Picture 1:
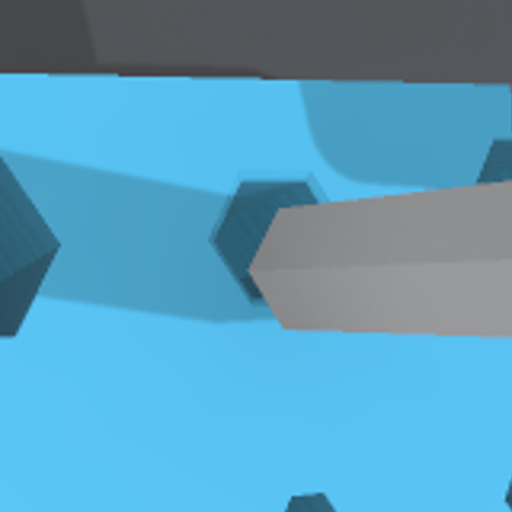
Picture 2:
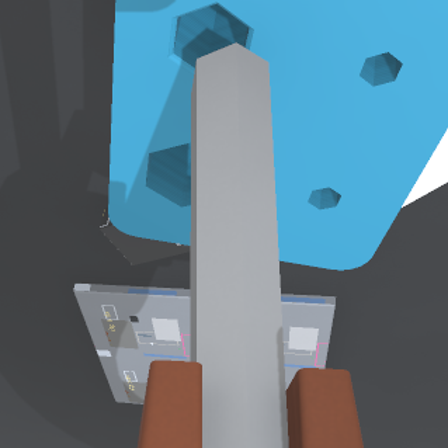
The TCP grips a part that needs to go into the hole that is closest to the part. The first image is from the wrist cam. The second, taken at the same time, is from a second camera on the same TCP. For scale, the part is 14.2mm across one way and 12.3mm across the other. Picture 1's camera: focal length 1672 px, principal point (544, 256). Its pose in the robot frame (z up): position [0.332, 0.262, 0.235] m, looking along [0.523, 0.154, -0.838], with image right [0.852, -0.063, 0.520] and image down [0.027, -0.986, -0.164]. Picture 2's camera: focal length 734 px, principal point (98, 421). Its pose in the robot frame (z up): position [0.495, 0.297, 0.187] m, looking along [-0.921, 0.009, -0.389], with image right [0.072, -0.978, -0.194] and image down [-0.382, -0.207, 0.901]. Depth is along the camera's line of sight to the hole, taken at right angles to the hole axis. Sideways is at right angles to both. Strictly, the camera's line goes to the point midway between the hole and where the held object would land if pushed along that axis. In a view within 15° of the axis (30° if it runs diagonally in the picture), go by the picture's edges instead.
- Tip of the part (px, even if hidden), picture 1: (311, 268)
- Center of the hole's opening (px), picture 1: (281, 237)
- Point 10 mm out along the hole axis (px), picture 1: (320, 220)
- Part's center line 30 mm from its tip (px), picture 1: (452, 262)
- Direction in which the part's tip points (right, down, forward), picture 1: [-0.53, 0.02, 0.85]
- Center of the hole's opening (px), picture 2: (209, 44)
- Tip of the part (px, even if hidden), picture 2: (228, 75)
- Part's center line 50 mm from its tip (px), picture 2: (234, 322)
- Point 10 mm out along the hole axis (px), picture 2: (201, 84)
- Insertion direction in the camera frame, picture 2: [0.19, -0.90, 0.39]
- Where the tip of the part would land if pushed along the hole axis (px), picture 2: (233, 48)
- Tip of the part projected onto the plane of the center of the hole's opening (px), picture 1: (285, 278)
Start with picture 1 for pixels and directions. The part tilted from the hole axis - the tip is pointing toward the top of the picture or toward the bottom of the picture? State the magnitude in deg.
Up, 7.6°
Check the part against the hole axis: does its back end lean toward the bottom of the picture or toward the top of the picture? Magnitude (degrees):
Down, 7.6°
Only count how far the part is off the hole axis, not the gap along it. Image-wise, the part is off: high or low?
Low
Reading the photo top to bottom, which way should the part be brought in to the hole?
Toward the top
